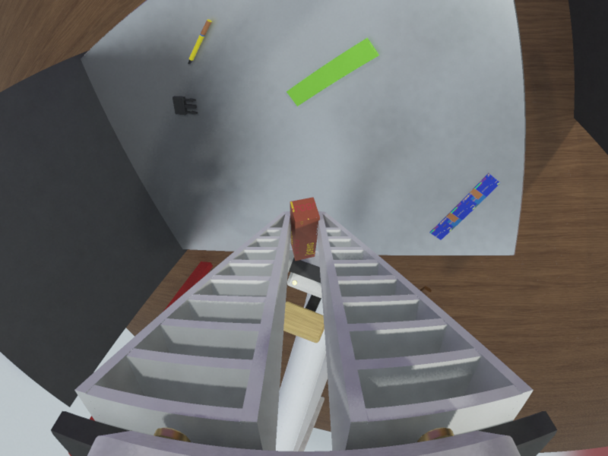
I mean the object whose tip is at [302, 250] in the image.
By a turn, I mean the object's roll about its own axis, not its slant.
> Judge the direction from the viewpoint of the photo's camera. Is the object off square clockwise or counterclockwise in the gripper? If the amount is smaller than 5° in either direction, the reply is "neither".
Counterclockwise
